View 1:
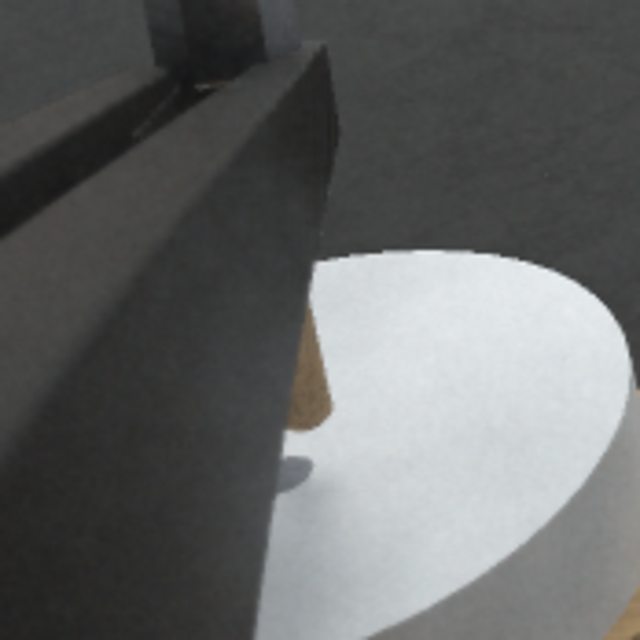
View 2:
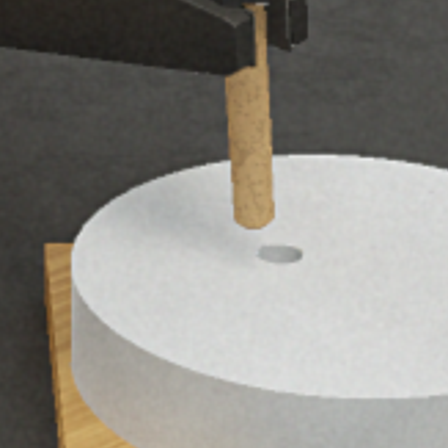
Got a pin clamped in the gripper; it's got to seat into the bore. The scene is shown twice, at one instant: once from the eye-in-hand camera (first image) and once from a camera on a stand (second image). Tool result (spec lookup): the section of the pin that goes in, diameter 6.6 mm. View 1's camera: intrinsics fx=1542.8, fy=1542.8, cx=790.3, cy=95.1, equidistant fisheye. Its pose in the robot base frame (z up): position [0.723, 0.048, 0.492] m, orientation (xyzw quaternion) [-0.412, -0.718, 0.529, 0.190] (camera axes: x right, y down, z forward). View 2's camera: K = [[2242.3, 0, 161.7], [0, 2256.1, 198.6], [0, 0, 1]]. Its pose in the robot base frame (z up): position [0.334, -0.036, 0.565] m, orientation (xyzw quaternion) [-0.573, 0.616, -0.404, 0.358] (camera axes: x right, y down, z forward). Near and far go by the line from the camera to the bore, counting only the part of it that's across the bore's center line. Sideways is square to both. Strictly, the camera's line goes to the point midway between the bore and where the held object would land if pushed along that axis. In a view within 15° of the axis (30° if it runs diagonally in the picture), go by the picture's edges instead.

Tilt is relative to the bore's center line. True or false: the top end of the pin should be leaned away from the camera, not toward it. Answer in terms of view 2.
True

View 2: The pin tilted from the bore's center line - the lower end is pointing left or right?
Right

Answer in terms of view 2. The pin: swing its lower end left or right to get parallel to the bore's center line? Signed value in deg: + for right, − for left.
-5

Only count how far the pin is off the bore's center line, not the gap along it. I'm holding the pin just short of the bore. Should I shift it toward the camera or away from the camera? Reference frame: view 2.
I should shift it away from the camera.

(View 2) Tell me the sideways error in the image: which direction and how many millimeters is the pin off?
Left, 4 mm

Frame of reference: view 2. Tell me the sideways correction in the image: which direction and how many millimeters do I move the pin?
Right, 4 mm
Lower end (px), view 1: (304, 420)
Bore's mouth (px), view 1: (279, 474)
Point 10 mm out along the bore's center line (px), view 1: (250, 397)
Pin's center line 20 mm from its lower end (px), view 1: (267, 253)
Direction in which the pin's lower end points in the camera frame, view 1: [0.05, 0.92, 0.38]
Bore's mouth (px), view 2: (279, 253)
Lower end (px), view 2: (254, 222)
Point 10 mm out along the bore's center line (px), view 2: (282, 197)
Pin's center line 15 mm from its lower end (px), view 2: (249, 139)
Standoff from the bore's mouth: 7 mm
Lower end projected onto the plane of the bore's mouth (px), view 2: (253, 261)
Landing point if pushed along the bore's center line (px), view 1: (324, 472)

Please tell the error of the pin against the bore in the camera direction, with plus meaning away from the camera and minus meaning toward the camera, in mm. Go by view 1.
-3 mm
